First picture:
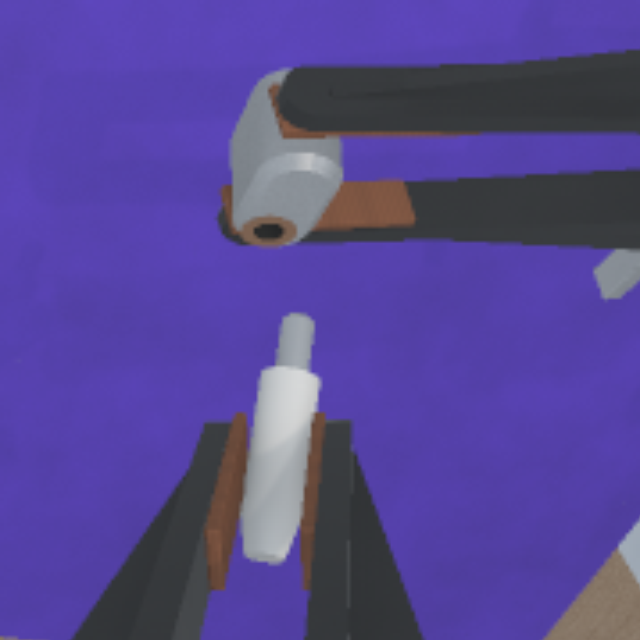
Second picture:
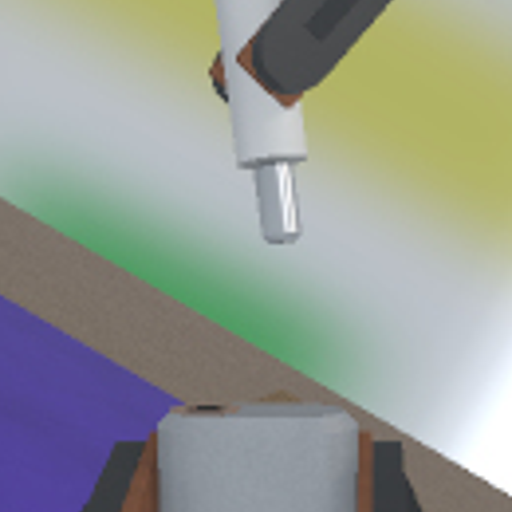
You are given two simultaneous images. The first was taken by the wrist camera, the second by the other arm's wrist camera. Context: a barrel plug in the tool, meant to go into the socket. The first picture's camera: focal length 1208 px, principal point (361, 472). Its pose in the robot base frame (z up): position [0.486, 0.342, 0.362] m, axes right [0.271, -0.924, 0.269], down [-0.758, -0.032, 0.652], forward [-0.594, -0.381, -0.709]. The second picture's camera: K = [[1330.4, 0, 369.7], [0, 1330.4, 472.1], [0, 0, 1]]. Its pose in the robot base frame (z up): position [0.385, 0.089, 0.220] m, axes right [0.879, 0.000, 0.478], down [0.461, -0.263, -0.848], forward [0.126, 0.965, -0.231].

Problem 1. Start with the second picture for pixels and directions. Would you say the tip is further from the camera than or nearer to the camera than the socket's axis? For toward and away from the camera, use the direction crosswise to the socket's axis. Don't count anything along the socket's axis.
nearer

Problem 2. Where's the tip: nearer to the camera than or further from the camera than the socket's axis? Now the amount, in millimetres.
1.9 mm nearer

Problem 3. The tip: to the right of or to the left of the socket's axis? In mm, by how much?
11.3 mm right

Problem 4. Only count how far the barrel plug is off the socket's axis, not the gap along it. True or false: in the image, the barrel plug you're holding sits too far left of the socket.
False

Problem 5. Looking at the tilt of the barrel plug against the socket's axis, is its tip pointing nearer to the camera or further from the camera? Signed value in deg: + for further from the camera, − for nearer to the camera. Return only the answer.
-9

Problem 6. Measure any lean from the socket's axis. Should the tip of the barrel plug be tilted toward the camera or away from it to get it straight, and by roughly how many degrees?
Away from the camera, 9°

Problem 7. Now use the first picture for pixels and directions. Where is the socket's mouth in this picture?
(269, 231)

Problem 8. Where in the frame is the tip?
(299, 317)

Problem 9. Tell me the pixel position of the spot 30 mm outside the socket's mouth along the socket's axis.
(274, 379)

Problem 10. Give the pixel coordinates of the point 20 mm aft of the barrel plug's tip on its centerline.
(283, 429)

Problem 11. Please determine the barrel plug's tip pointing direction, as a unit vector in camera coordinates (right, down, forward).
[0.12, -0.95, 0.29]

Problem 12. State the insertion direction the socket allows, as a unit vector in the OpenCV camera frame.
[-0.06, -0.93, 0.36]

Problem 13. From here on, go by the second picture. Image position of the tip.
(282, 241)

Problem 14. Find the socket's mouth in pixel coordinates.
(205, 409)

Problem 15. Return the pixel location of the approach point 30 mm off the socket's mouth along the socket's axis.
(200, 195)

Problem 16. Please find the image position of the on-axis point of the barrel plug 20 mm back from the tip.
(263, 96)

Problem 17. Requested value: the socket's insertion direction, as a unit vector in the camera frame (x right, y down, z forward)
[0.00, 0.98, 0.21]

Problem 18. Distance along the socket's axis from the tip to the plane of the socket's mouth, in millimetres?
23.7 mm

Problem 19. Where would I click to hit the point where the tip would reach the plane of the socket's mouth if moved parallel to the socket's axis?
(285, 410)

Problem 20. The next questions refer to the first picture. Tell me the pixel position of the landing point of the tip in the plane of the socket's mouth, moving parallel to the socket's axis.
(293, 198)
